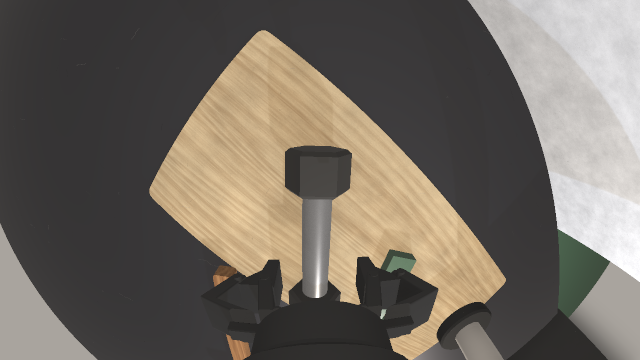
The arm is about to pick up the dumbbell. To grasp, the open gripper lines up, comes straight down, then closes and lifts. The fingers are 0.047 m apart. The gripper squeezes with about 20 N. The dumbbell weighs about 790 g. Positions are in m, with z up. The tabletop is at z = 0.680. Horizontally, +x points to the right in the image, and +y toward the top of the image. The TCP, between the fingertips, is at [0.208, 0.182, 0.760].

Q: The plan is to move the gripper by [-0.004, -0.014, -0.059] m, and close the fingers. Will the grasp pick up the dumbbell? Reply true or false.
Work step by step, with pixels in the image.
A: Open fingertips: [286, 246] and [340, 244]
Their height above the table: 0.021 m
Way in: clear.
The fingers overlap it by 0.013 m from their tips.
Width at the pads: 0.024 m
Once gripped, the pads press on it head-on.
Weight: about 790 g
Center of mass: [316, 246], 0.001 m horizontally from the middle of where it's gripped
The pads can hold that.
Answer: true
